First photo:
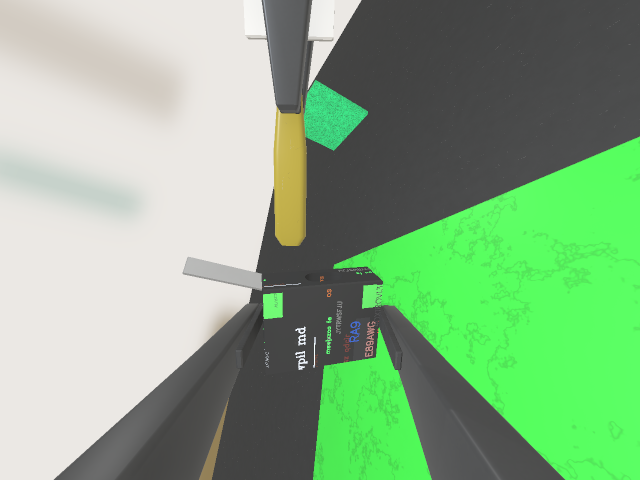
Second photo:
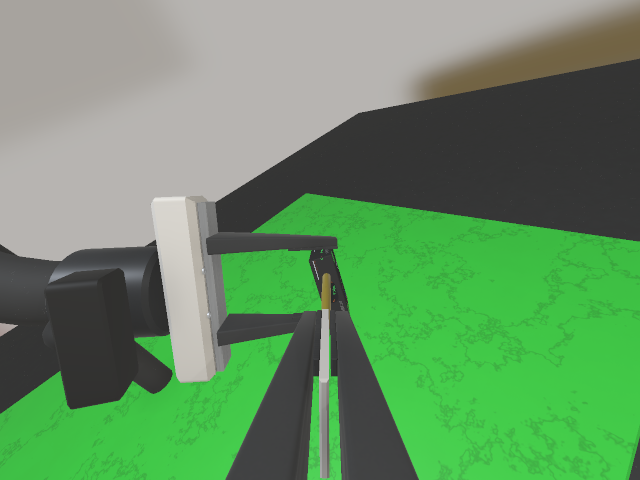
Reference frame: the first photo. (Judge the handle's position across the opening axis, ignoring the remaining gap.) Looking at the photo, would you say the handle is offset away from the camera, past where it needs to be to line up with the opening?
No
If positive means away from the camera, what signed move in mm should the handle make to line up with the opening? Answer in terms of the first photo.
+1.6 mm
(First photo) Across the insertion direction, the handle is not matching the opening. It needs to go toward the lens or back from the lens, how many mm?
Back from the lens, 1.6 mm.
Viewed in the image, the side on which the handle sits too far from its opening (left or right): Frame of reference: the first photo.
Left
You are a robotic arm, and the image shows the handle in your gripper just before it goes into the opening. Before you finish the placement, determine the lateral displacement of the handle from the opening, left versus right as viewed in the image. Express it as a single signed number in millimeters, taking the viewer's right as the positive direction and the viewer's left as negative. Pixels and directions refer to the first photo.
-14.6 mm
